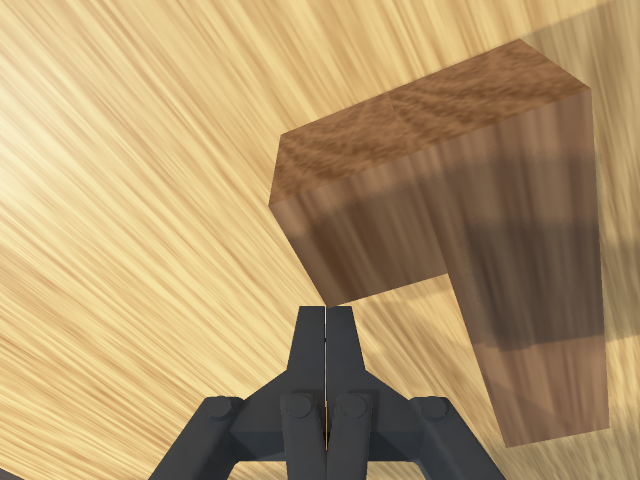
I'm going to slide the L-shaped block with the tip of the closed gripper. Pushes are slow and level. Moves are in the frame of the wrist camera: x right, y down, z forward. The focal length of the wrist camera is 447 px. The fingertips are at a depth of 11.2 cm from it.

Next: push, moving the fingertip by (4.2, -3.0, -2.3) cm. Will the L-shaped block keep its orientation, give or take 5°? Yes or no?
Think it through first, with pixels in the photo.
The push goes from (325, 321) to (536, 193).
In the photo, it goes mostly right.
The center of mass is at (483, 264). Projected to the push's height, it's at (493, 287).
The push's line passes above the center of mass.
Pushing right, above the center of mass, turns it clockwise.
Answer: No
